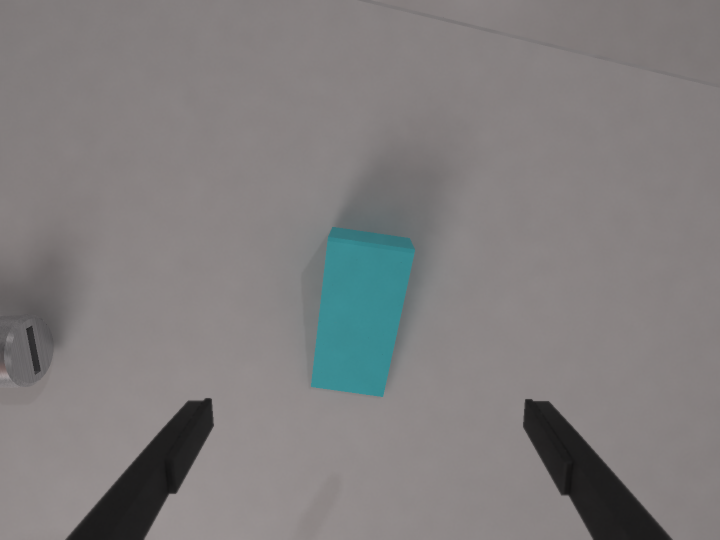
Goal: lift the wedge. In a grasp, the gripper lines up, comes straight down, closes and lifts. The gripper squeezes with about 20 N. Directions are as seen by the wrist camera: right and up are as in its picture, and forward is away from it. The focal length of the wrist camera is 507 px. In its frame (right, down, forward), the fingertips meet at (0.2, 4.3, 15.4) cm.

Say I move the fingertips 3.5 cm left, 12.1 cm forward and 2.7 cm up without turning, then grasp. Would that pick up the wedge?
No.

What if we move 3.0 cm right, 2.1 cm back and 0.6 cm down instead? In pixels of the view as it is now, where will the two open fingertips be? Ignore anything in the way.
(302, 456) and (663, 457)

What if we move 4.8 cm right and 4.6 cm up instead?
(371, 261) and (683, 261)

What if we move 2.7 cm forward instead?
(235, 390) and (498, 391)

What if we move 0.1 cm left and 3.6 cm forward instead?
(237, 384) and (488, 385)
